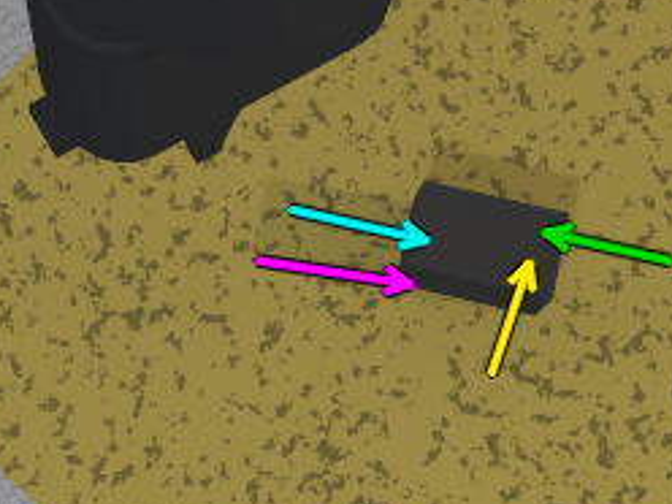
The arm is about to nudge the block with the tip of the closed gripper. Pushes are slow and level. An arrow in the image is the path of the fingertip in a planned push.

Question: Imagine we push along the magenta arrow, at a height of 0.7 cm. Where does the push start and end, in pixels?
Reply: From (259, 260) to (409, 284)

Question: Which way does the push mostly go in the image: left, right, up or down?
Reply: right

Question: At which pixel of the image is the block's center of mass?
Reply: (480, 248)

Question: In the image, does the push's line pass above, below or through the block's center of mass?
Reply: Below it

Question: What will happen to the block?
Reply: It slides, and turns counterclockwise by about 10° (seen from above).
